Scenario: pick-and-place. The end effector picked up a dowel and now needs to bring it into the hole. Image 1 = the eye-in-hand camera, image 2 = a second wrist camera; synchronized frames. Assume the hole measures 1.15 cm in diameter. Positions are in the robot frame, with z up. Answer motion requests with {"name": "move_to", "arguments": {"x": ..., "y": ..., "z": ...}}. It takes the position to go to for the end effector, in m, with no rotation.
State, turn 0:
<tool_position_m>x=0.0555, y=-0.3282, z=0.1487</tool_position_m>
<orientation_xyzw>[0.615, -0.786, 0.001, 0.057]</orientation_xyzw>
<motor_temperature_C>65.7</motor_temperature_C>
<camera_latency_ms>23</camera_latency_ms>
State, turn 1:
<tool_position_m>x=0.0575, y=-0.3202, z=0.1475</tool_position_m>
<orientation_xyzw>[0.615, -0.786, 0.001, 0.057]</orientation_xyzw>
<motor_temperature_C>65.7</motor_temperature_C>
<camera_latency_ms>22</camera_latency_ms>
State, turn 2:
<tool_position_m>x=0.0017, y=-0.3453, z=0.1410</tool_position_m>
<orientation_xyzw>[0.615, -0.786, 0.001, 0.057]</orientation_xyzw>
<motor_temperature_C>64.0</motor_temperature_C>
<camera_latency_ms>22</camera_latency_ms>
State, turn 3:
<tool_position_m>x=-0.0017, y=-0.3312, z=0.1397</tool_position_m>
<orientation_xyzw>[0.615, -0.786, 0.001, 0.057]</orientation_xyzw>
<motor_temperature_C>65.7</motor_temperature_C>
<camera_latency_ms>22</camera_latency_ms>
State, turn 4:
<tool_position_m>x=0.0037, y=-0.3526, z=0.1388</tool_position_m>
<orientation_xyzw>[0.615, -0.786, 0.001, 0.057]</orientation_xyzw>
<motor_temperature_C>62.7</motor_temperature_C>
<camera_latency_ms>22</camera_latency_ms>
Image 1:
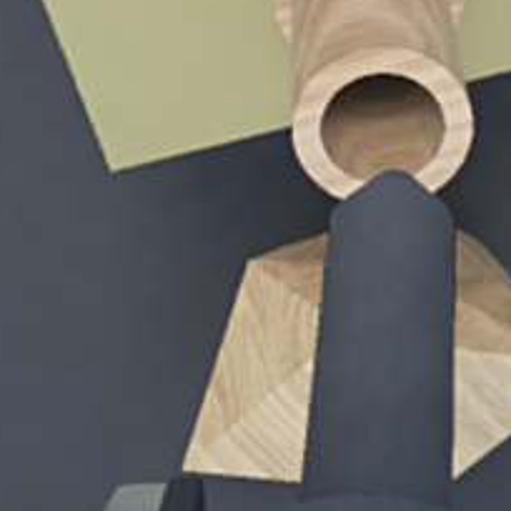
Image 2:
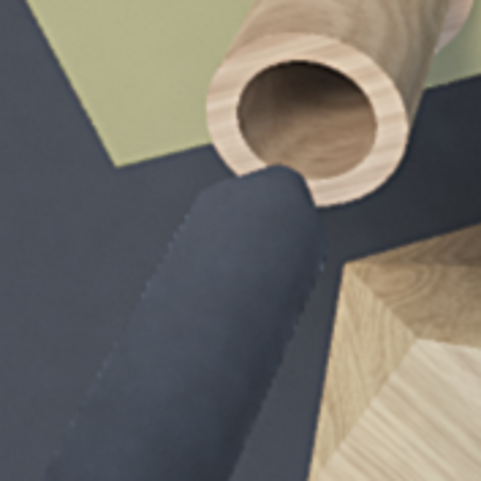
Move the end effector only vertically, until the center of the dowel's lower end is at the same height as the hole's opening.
{"name": "move_to", "arguments": {"x": 0.0037, "y": -0.3526, "z": 0.1269}}
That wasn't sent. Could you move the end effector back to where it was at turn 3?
{"name": "move_to", "arguments": {"x": -0.0017, "y": -0.3312, "z": 0.1397}}
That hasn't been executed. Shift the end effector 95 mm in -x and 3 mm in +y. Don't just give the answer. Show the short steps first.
Now at x=0.0037, y=-0.3526, z=0.1388
Move by x=-0.0950, y=0.0030, z=0.0000
x: 0.0037 - 0.0950 = -0.0913
y: -0.3526 + 0.0030 = -0.3496
z: 0.1388 + 0.0000 = 0.1388
=> {"name": "move_to", "arguments": {"x": -0.0913, "y": -0.3496, "z": 0.1388}}
